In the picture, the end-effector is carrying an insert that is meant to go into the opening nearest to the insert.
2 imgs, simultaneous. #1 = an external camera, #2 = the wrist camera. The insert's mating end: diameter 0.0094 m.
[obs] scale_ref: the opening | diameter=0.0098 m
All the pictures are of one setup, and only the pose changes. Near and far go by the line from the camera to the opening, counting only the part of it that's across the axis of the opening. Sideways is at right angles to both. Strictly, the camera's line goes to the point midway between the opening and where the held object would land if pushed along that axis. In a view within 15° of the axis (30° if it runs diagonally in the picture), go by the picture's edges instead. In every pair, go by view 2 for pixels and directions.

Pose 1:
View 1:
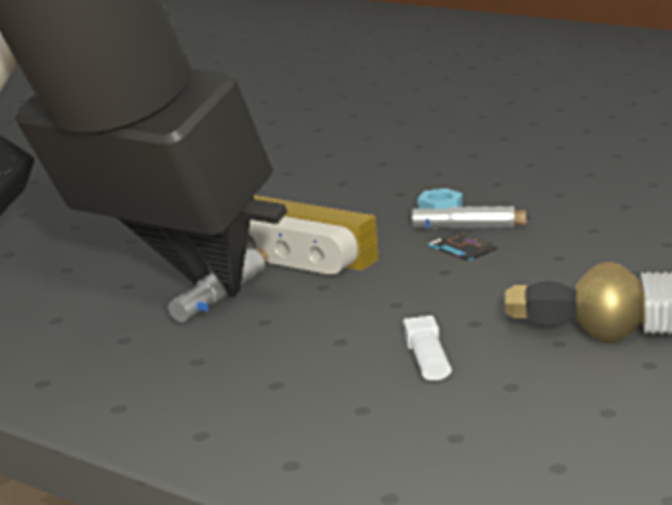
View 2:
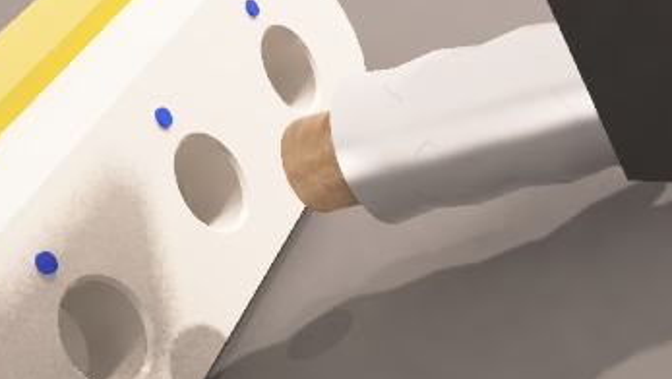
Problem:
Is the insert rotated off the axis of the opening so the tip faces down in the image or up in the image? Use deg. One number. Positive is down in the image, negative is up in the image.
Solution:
-3
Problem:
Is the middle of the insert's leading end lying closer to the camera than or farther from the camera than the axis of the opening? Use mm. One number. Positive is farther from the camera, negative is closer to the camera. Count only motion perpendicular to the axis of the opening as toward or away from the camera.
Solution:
-3.4
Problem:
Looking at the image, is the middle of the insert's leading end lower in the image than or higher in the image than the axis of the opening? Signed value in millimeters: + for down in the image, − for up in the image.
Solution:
1.4
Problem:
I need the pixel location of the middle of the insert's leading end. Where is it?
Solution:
(310, 166)

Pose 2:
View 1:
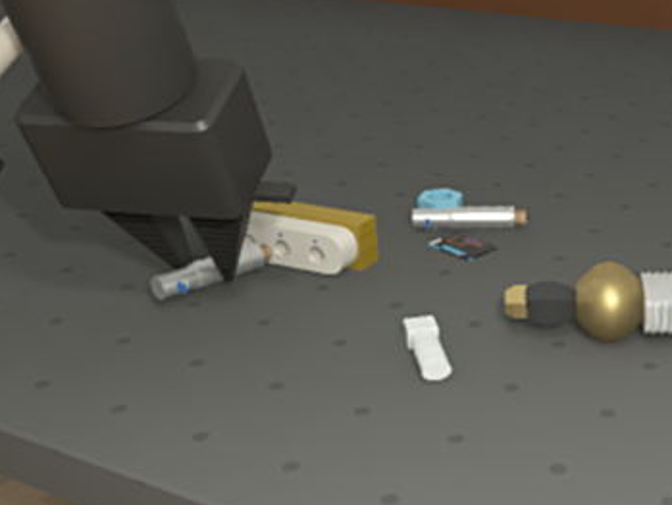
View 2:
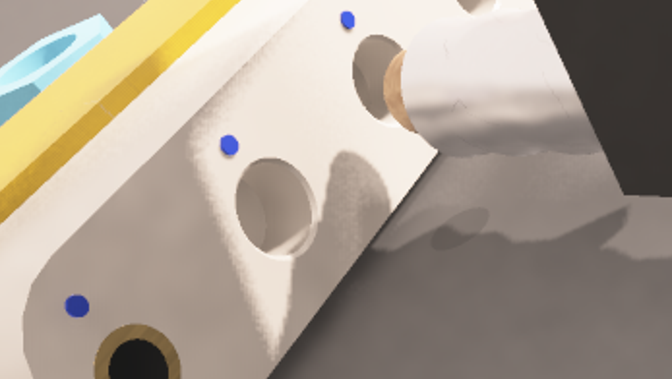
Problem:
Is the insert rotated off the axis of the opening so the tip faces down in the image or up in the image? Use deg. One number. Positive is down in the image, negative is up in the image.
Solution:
-5
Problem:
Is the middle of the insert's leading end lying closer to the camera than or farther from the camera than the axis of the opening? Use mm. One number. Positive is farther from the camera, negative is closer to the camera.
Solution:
-4.3
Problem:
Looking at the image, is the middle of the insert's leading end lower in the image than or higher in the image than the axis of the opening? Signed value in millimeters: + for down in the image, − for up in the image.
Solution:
1.9
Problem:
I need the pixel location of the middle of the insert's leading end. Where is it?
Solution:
(418, 91)
